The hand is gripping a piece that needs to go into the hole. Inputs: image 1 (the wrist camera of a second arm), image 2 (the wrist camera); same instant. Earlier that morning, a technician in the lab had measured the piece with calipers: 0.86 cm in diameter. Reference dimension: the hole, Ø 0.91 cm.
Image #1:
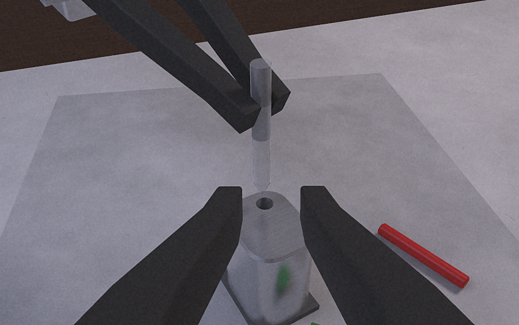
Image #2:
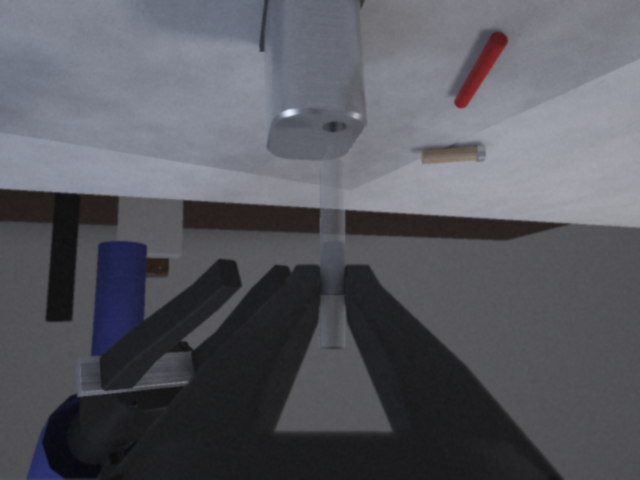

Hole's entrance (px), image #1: (264, 203)
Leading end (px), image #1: (261, 192)
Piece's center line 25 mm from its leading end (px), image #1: (261, 154)
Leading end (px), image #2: (332, 145)
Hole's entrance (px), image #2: (334, 126)
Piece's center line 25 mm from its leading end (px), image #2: (332, 212)
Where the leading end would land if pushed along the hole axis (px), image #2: (331, 125)
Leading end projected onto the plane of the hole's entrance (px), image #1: (261, 203)
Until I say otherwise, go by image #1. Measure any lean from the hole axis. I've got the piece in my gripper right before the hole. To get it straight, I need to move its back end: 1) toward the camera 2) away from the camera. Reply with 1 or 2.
2
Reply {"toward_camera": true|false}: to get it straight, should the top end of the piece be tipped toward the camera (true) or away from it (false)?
{"toward_camera": false}
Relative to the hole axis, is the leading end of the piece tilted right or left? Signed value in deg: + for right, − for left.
0.7
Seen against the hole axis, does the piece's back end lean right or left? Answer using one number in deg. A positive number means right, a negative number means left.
-0.7
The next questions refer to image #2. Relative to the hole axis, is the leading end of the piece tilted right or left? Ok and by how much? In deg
2.6 degrees right
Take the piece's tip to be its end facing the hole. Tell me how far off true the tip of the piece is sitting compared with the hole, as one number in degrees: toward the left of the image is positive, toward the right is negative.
-2.6°
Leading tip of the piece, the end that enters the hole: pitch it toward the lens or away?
Away
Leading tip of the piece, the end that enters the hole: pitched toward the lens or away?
Toward the lens
